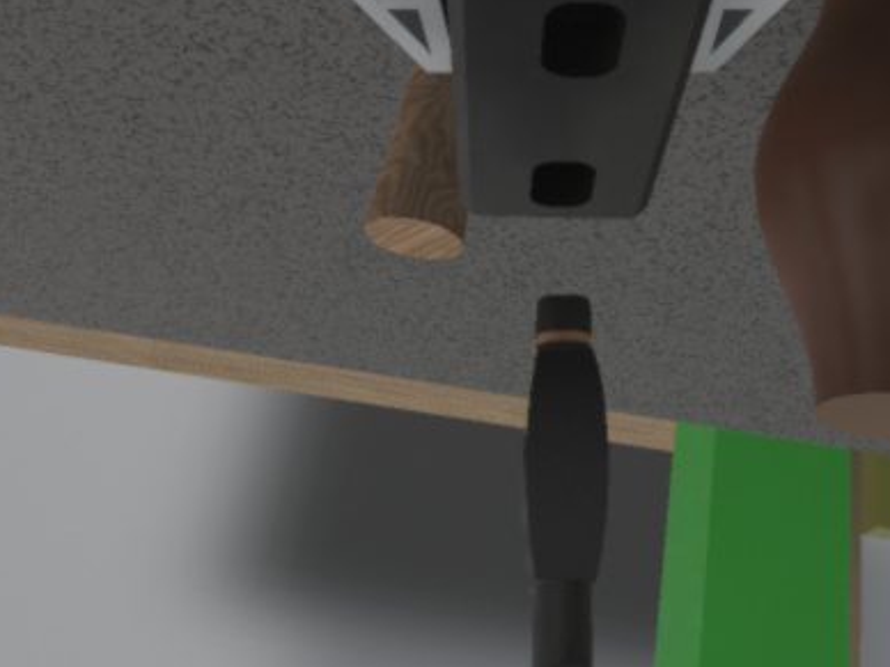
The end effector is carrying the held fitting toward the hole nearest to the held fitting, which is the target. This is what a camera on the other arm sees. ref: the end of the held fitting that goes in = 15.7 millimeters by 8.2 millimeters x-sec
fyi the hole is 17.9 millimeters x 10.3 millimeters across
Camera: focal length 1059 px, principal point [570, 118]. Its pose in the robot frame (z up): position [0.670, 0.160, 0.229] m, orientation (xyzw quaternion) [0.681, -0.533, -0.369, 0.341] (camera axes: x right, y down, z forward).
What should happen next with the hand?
It's lined up and straight, so guide it straight in.
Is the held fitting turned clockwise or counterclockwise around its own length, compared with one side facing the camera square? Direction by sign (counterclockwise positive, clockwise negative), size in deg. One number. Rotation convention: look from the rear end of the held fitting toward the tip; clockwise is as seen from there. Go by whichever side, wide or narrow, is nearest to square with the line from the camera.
-3.3
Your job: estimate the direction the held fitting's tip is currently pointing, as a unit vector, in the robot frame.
[0.00, 0.14, -0.99]
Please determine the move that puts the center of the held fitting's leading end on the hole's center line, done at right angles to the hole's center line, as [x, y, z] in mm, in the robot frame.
[0.0, 0.0, 0.0]
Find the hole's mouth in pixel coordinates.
[562, 185]
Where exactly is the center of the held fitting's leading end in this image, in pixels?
[562, 310]
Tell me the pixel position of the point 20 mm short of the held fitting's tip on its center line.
[562, 442]
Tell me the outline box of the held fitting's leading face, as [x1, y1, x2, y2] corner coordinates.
[536, 294, 589, 325]
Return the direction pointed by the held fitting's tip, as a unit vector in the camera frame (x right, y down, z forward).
[0.00, -0.88, 0.48]
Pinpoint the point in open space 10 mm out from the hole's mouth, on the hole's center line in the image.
[562, 242]
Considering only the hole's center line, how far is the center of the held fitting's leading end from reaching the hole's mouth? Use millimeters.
21 mm
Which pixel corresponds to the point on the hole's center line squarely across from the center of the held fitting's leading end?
[562, 310]
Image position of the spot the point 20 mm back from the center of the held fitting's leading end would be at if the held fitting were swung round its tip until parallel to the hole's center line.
[562, 442]
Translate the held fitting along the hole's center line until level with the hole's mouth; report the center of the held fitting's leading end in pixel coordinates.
[562, 185]
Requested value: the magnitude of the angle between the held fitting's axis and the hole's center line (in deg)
0.0
